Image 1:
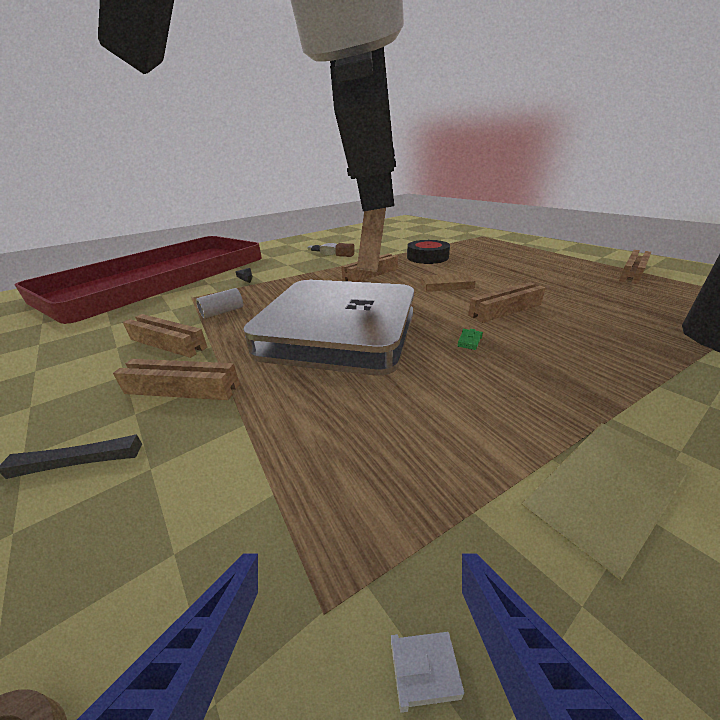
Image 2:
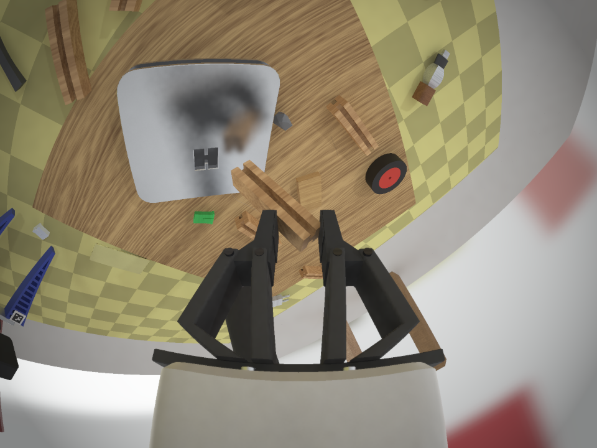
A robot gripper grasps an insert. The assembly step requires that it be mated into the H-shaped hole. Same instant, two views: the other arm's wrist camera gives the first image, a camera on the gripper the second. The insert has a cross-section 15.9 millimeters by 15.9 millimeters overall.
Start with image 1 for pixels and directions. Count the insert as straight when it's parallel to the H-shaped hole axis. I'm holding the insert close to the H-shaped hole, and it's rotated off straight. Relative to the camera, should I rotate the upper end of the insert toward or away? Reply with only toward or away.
toward
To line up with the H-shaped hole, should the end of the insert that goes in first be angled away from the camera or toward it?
away
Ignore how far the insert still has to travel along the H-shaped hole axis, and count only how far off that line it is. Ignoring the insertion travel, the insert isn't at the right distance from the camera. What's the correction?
Bring it closer to the camera.
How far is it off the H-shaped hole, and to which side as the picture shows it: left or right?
6.5 mm to the right
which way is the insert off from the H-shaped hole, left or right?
right
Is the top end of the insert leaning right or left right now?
Right
